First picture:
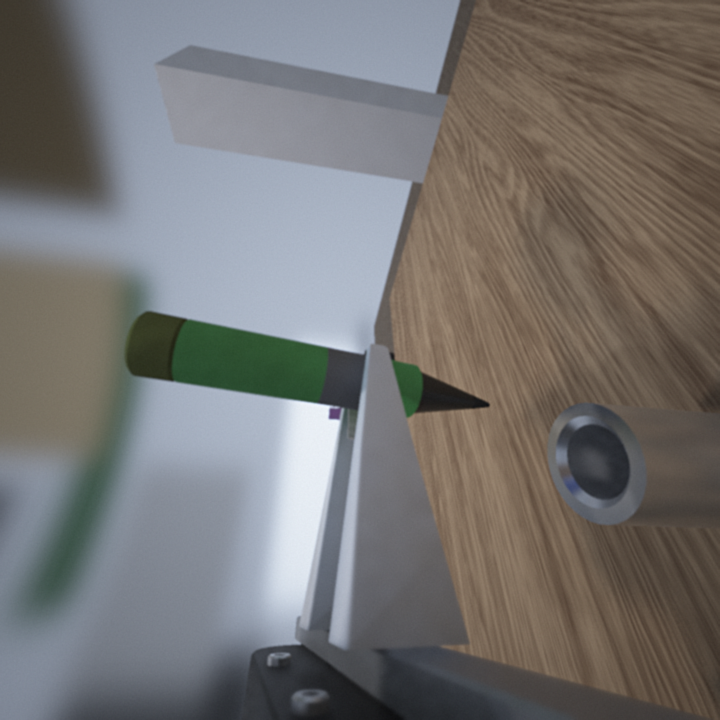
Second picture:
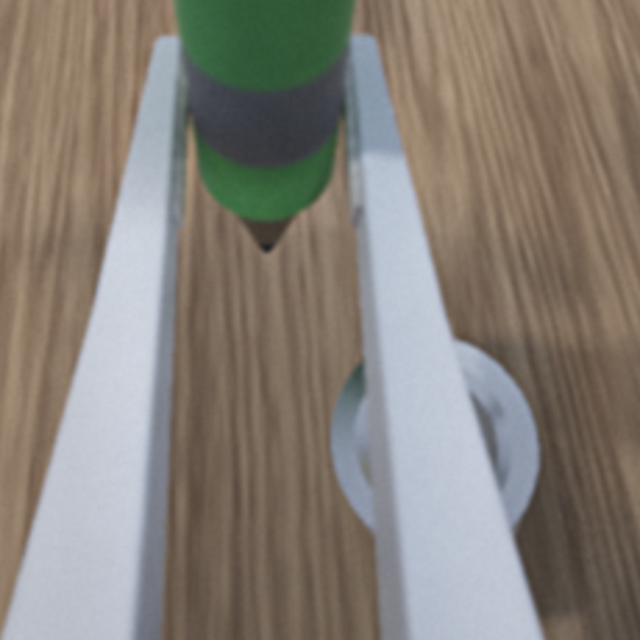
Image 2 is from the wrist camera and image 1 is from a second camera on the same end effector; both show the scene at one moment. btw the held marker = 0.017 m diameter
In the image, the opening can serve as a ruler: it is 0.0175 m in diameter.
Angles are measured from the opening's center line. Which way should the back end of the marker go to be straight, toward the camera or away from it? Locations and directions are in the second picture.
Away from the camera, by 3°.
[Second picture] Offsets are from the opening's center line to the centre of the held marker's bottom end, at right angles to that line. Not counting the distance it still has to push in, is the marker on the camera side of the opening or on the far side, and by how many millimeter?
On the far side, 30.2 mm.
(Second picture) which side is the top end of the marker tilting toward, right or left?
right
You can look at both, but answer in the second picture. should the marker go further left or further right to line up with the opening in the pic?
further right
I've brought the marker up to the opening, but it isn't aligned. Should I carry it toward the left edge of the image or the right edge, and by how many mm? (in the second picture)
The right edge, 13.3 mm
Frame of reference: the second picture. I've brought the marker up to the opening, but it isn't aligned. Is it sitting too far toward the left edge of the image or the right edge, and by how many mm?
The left edge, 13.3 mm
